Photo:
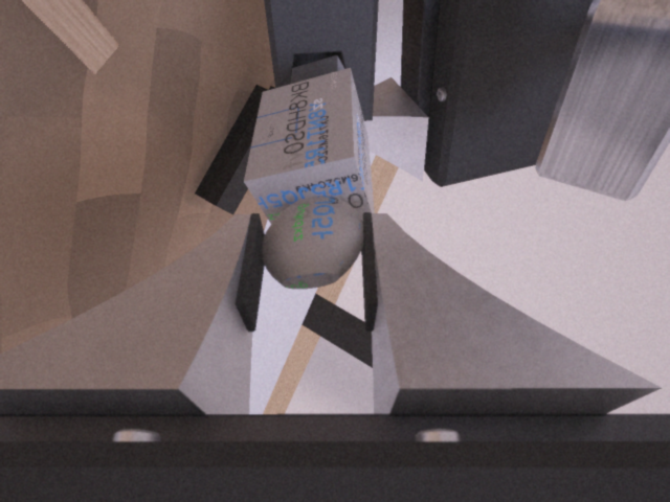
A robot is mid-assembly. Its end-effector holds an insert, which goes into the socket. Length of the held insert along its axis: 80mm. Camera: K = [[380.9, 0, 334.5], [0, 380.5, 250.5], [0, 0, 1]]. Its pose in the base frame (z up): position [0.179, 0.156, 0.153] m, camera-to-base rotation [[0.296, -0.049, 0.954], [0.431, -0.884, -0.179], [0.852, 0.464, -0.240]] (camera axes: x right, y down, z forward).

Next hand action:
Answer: Tilt the insert's tail end 8° right and 6° to the near side, pivoting on its tip. Turn it 15° clockwise, as seen from its tail end. Then slide it straight in.

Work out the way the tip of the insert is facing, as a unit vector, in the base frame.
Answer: [0.61, 0.60, -0.51]

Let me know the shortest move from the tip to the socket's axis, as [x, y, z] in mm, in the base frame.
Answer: [0.1, -0.1, 0.0]

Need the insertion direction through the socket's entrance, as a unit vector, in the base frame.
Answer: [0.67, 0.45, -0.60]

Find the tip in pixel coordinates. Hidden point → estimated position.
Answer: [320, 77]

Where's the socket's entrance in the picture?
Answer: [318, 72]

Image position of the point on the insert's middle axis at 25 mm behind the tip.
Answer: [317, 122]

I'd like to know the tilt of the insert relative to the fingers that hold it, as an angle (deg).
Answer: 0

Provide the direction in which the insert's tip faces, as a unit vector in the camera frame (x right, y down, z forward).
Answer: [0.00, -0.80, 0.60]

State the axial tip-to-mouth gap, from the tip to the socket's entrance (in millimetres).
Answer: 4.8

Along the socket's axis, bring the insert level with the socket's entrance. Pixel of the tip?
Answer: [318, 71]
